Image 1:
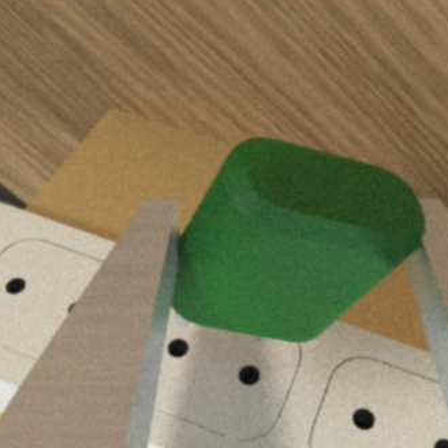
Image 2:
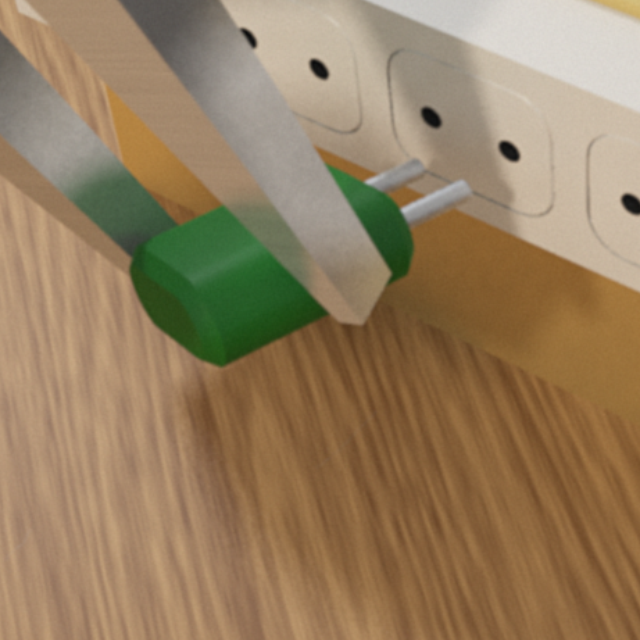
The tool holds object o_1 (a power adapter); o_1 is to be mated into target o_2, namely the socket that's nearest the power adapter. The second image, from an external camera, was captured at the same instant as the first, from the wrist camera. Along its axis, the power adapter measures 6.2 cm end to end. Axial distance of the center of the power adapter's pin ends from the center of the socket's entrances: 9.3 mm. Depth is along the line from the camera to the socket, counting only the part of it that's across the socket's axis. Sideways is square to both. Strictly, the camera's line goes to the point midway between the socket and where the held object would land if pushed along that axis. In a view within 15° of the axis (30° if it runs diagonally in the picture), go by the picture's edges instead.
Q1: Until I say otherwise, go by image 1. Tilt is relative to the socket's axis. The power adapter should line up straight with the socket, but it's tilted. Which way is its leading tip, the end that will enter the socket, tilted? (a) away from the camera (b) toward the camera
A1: a
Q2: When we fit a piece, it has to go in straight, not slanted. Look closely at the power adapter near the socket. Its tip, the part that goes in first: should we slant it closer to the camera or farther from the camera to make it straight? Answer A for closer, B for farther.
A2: A
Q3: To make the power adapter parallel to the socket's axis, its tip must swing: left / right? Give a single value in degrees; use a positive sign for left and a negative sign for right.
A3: -19
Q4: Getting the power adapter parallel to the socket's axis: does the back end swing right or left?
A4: Left
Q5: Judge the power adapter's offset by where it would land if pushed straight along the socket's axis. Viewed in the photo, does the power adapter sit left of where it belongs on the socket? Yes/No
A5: No
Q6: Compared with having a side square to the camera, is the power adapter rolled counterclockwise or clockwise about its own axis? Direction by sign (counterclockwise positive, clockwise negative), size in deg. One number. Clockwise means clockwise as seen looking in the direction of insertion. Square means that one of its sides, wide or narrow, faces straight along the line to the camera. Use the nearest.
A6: 34
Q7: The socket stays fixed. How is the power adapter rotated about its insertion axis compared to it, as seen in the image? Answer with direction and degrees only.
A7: counterclockwise 22 degrees
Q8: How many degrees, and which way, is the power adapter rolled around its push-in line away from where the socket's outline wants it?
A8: 22° counterclockwise.
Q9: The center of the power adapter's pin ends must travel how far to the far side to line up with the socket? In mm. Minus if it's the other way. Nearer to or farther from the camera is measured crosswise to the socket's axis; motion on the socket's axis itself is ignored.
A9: -3.9
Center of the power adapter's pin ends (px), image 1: (220, 326)
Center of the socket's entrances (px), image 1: (213, 361)
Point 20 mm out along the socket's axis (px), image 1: (211, 316)
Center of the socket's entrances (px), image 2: (469, 134)
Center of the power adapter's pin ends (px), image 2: (443, 177)
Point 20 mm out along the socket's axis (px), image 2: (410, 192)
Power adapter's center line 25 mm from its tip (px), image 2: (335, 230)
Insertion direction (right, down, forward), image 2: [0.58, -0.64, 0.51]
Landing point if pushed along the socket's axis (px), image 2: (470, 150)
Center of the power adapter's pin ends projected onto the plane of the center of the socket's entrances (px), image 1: (220, 346)
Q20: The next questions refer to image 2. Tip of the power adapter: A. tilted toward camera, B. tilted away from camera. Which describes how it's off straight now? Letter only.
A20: A
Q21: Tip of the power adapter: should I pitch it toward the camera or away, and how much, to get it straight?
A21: Away, 13°
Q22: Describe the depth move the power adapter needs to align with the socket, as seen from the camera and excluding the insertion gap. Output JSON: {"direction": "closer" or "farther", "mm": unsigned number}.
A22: {"direction": "closer", "mm": 3.6}
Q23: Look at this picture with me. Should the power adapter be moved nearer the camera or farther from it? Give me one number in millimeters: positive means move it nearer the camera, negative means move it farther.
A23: +3.6 mm
